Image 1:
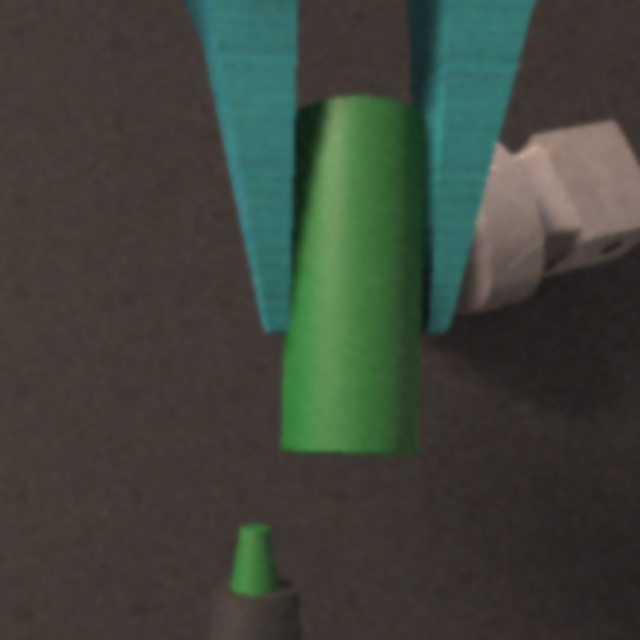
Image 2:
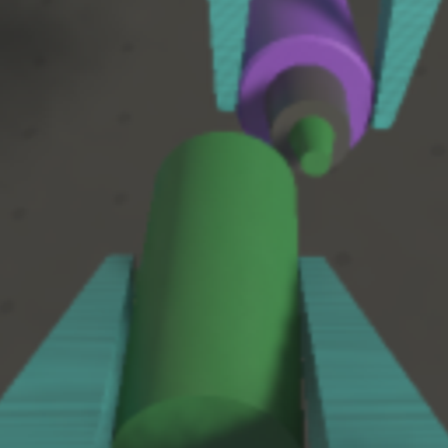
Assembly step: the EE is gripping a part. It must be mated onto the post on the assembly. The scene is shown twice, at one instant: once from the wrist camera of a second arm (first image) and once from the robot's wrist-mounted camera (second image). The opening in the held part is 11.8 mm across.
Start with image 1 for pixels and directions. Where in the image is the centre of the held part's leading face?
(349, 454)

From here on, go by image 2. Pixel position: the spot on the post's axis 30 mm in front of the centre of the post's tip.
(343, 325)

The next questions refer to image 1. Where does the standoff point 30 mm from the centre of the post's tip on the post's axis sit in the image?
(254, 248)

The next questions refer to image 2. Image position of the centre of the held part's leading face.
(224, 190)

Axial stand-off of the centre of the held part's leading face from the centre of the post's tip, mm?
8 mm

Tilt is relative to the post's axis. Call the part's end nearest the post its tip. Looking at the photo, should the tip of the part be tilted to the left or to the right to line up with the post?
To the left.

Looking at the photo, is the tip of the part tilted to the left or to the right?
To the right.

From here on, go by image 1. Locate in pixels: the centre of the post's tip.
(255, 528)

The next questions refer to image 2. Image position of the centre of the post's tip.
(315, 163)

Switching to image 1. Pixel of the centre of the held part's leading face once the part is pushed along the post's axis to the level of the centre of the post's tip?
(348, 527)

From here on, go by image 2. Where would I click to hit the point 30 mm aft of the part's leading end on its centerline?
(210, 409)

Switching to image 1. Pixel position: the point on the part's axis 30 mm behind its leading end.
(355, 177)

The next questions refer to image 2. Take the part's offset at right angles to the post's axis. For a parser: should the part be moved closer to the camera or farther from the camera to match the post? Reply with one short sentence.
It should be moved farther from the camera.

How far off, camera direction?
2 mm too close to the camera.

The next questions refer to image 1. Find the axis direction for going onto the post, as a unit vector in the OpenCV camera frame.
[0.00, 0.99, 0.10]

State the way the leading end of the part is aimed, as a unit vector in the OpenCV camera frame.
[-0.03, 1.00, -0.01]

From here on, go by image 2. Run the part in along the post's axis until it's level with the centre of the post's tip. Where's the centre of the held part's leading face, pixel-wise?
(224, 155)
